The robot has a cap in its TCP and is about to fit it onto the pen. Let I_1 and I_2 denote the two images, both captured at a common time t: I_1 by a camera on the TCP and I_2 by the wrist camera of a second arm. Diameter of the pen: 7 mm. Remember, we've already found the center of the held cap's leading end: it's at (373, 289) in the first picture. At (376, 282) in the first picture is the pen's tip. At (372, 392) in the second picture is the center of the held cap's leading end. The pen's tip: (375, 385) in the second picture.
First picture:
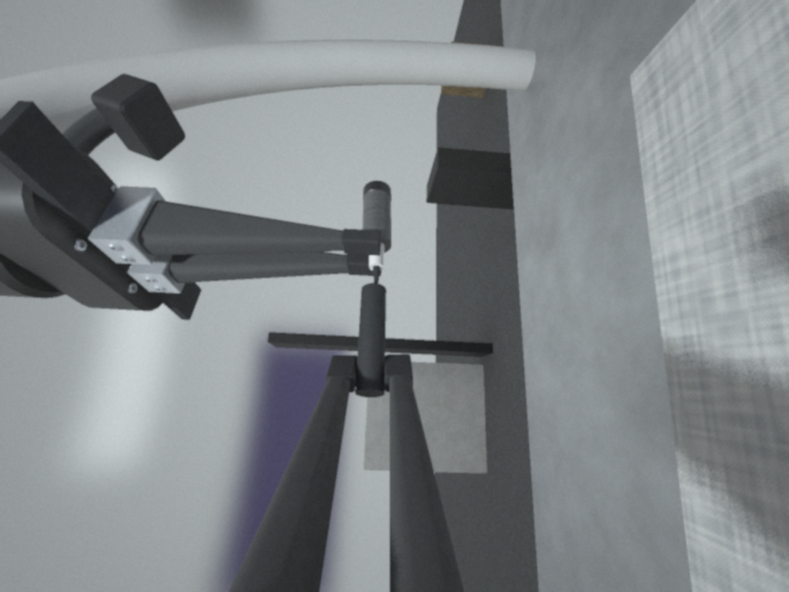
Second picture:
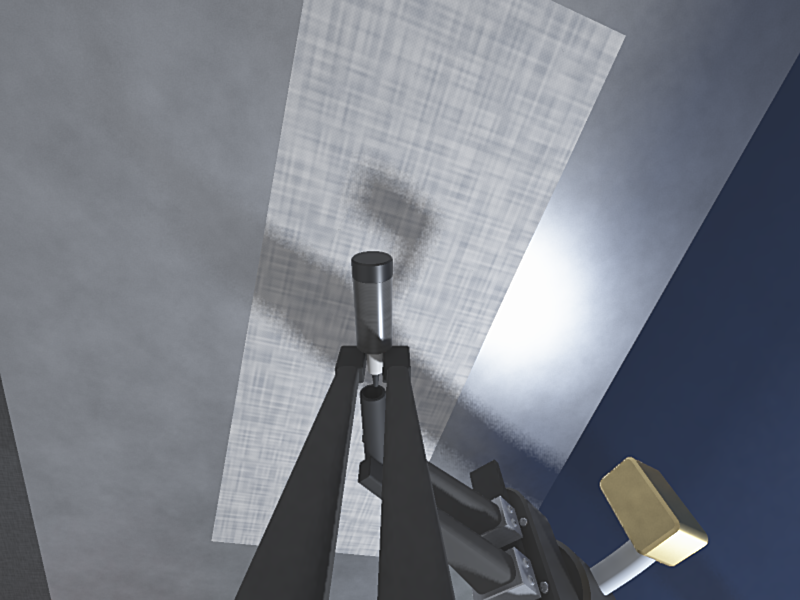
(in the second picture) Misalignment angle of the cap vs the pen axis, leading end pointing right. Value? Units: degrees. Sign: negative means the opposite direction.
-1.1

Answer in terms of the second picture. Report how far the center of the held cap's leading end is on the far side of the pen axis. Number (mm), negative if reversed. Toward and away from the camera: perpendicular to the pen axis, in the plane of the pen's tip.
-1.0

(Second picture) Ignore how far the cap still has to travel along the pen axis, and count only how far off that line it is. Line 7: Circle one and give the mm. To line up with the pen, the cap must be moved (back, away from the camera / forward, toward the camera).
Back, away from the camera, 1.0 mm

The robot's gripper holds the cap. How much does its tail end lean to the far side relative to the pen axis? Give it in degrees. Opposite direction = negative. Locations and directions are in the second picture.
-1.3
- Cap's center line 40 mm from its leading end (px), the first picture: (370, 377)
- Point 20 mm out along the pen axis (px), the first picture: (375, 323)
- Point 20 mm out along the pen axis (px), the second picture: (377, 420)
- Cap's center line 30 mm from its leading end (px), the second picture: (375, 444)
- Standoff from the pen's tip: 2.8 mm
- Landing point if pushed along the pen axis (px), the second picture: (372, 386)
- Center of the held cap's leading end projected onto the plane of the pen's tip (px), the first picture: (373, 283)
